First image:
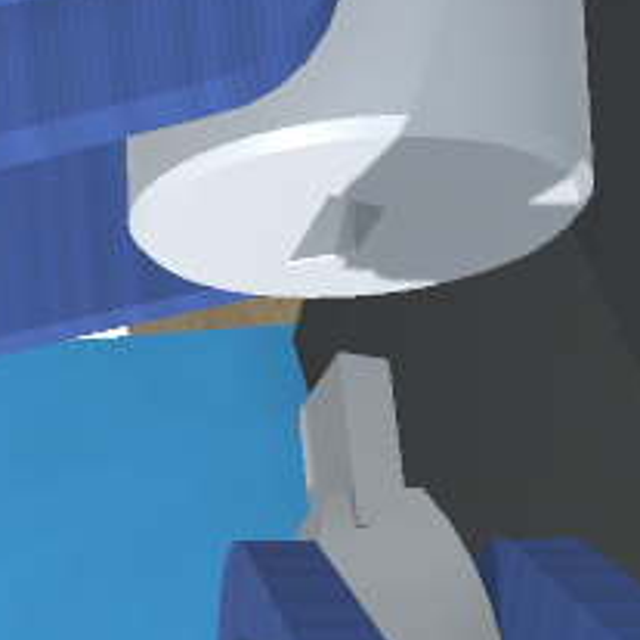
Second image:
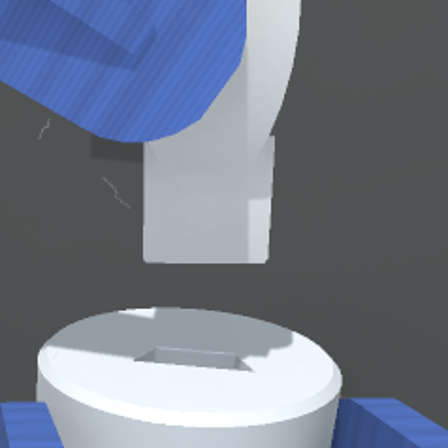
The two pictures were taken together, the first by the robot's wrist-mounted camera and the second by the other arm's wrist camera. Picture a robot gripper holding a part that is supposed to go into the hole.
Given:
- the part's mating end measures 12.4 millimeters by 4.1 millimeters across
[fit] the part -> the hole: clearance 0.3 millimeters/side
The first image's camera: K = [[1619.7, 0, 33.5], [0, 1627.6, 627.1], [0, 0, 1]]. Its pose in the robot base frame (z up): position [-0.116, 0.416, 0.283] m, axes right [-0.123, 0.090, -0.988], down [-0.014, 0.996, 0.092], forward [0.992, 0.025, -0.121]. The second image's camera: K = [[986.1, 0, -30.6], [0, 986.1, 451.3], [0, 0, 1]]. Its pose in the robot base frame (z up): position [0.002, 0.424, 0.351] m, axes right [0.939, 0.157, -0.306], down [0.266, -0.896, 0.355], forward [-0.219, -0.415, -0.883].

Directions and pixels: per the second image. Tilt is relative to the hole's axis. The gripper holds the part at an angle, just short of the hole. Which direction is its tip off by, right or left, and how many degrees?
Right, 4 degrees

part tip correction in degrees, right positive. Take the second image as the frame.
-4

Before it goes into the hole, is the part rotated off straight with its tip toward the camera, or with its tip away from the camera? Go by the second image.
It's rotated with its tip toward the camera.

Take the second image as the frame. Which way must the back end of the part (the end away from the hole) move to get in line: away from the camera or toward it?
Toward it

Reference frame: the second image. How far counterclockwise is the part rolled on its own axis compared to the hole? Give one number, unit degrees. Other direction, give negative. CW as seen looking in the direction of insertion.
0

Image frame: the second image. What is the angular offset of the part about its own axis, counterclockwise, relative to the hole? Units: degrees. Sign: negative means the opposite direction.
0
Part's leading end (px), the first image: (345, 380)
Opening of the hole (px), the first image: (339, 231)
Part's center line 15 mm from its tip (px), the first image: (368, 583)
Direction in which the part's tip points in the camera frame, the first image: [-0.07, -0.98, 0.19]
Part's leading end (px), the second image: (205, 258)
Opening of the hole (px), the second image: (194, 357)
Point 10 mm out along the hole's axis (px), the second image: (203, 269)
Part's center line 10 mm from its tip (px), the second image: (208, 159)
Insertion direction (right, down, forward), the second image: [0.01, 0.89, 0.46]
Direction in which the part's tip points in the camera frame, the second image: [0.06, 0.92, 0.39]
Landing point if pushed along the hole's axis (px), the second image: (195, 358)
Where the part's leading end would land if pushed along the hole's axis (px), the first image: (339, 232)

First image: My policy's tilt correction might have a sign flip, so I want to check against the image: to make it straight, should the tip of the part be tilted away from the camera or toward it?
The tip should be tilted toward the camera.

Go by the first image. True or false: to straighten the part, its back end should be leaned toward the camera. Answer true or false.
false

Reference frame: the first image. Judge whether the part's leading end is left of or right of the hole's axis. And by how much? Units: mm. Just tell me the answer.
0.0 mm
